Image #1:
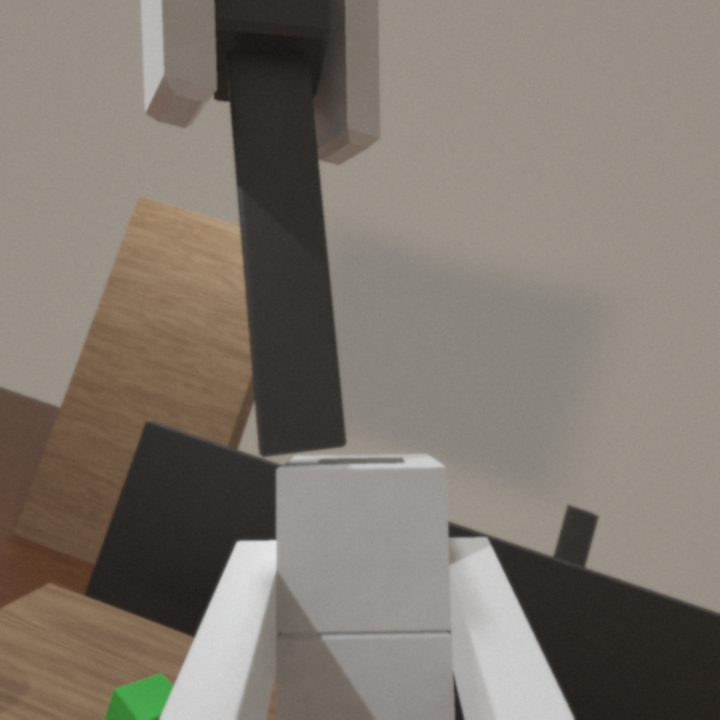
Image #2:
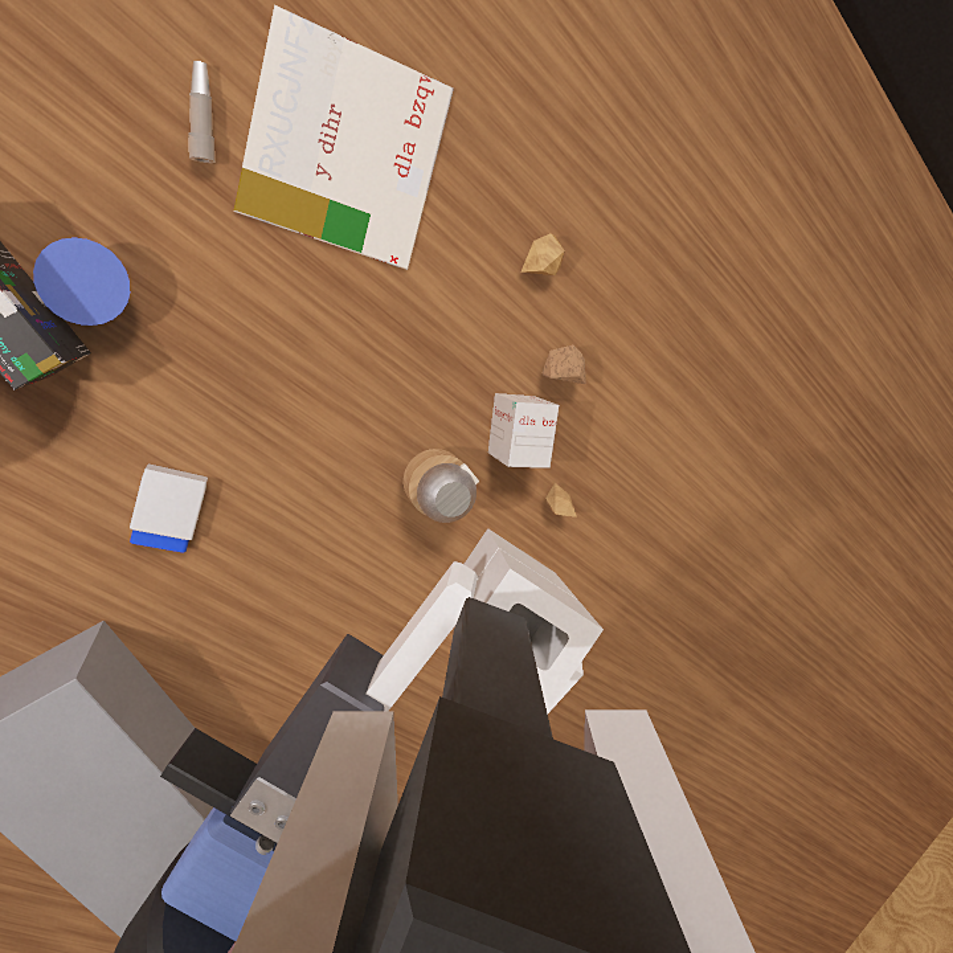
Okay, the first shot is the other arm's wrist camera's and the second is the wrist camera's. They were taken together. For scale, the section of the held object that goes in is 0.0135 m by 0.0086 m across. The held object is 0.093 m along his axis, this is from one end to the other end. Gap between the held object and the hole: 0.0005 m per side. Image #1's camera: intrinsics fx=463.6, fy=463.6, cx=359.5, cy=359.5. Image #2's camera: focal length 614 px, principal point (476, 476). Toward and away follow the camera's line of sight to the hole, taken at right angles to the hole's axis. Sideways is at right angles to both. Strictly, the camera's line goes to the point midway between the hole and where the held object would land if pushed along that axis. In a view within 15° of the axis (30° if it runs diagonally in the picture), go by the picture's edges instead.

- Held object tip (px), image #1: (301, 450)
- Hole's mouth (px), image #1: (361, 460)
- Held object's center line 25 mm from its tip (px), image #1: (288, 297)
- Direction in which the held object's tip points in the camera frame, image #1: [0.10, 0.99, -0.08]
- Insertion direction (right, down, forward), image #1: [0.02, 0.99, -0.10]
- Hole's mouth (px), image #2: (531, 637)
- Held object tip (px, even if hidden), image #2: (489, 625)
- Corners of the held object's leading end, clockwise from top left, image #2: (468, 598), (524, 619), (511, 652), (455, 631)
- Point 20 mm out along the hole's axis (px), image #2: (549, 674)
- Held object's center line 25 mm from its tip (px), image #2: (490, 669)
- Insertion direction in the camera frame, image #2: [-0.07, -0.08, 0.99]
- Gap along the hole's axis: 0.21 cm
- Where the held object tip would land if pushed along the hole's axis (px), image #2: (489, 622)
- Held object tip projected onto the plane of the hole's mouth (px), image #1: (302, 463)
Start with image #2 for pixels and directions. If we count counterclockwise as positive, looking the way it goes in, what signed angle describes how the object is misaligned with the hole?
13°
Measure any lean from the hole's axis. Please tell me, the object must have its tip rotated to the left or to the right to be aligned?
To the left.
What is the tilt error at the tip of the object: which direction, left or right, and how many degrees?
Right, 4°
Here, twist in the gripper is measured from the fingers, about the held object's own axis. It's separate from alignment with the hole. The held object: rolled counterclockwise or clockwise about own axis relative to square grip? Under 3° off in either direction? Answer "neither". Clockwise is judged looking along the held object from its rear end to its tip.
Clockwise
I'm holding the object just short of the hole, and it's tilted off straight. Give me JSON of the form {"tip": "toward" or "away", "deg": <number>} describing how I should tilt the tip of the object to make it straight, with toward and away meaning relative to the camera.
{"tip": "toward", "deg": 3}
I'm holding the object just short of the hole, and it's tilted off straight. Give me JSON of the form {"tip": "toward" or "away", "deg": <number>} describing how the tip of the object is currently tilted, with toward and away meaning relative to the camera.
{"tip": "away", "deg": 3}
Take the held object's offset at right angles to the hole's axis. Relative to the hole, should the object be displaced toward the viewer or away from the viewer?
Away from the viewer
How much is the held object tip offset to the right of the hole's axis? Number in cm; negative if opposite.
-0.73
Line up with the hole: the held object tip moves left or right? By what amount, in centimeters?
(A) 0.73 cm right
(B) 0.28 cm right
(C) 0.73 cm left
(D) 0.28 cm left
A
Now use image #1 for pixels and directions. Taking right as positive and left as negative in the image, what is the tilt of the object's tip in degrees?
5°
